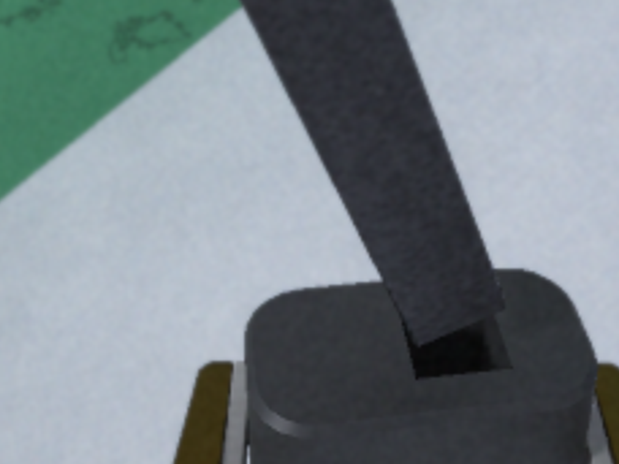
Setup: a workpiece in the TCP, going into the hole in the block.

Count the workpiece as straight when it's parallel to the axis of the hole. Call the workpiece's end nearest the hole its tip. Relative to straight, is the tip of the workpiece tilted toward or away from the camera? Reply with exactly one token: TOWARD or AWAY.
AWAY

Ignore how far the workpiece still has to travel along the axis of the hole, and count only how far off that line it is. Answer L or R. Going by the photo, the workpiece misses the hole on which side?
L

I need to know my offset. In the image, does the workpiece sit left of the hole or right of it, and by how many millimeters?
Left of it, 1.1 mm

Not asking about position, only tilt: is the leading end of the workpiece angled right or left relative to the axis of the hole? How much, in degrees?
right, 15 degrees

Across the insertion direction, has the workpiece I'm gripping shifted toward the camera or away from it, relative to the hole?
It has shifted toward the camera.

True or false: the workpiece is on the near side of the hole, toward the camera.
True

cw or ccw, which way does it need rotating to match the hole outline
cw
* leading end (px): (445,285)
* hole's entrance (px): (453,335)
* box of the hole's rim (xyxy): [397, 295, 512, 379]
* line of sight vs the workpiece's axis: 33 degrees
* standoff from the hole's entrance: 9.8 mm
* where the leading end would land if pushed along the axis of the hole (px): (441,354)
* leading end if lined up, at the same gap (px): (458,266)
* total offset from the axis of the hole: 3.0 mm
